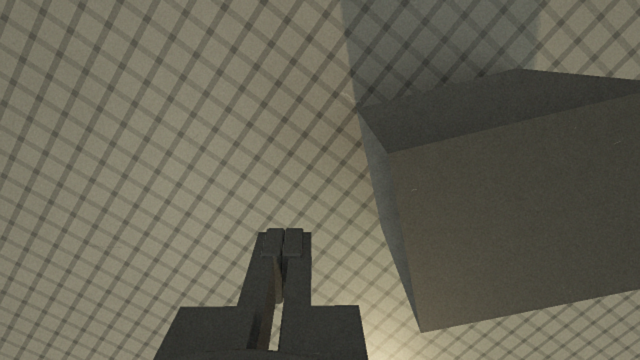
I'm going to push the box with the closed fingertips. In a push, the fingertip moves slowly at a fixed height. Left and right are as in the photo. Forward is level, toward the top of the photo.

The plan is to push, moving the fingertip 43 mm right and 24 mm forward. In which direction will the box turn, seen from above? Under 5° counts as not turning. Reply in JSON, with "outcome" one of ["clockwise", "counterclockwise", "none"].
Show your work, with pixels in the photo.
The push goes from (286, 251) to (413, 187).
In the photo, it goes mostly right.
The center of mass is at (475, 181). Projected to the push's height, it's at (499, 201).
The push's line passes above the center of mass.
Pushing right, above the center of mass, turns it clockwise.
Answer: {"outcome": "clockwise"}
